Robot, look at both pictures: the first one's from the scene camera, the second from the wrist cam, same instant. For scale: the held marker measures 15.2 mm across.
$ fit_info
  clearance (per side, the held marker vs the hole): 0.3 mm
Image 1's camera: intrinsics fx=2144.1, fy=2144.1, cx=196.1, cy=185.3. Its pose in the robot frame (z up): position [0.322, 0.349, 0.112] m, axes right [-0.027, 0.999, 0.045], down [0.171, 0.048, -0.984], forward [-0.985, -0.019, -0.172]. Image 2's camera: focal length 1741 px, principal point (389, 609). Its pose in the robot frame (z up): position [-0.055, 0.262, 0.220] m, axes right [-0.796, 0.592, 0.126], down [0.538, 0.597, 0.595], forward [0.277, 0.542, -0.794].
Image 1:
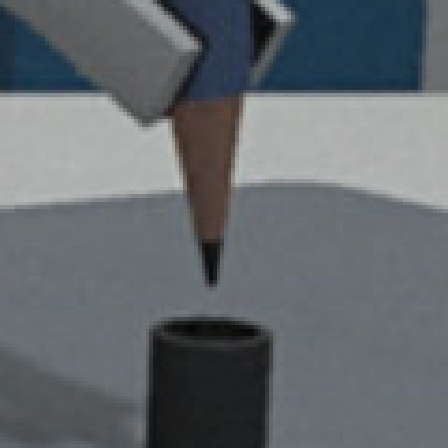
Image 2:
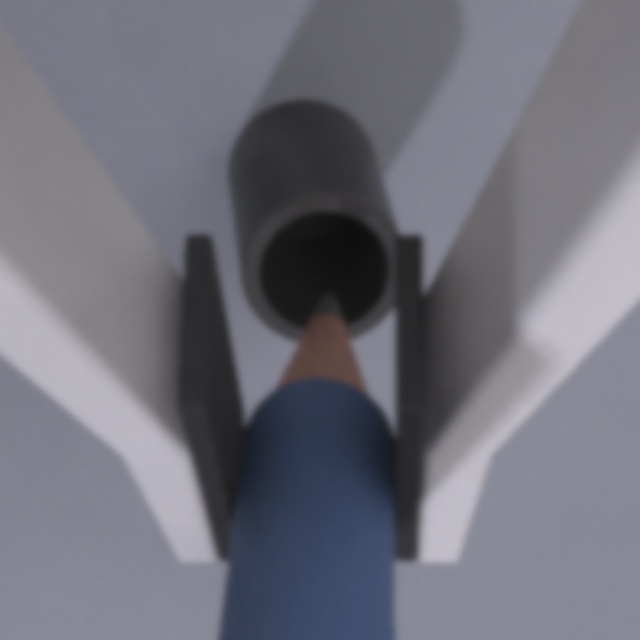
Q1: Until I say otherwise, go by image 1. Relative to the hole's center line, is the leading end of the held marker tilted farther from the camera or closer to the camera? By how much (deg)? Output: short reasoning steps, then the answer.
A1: If it were straight, the held marker would be seen about 77° from end-on
It's seen about 72° from end-on
Its back end leans 77 - 72 = 5° closer to the camera, so its leading end points farther from the camera
Answer: Farther, 5 degrees
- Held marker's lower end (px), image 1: (212, 285)
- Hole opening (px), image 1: (211, 330)
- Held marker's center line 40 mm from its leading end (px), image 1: (202, 40)
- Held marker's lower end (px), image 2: (328, 300)
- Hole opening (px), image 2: (324, 272)
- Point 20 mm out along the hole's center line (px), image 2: (342, 352)
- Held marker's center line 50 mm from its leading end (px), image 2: (313, 543)
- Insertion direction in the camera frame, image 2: [-0.13, -0.59, 0.79]
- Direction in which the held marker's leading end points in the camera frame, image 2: [0.00, -0.59, 0.80]
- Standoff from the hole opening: 7.4 mm
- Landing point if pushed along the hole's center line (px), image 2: (322, 271)
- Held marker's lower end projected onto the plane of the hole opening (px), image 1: (209, 330)

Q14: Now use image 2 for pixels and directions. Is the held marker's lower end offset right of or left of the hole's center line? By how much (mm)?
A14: Left, 0.2 mm
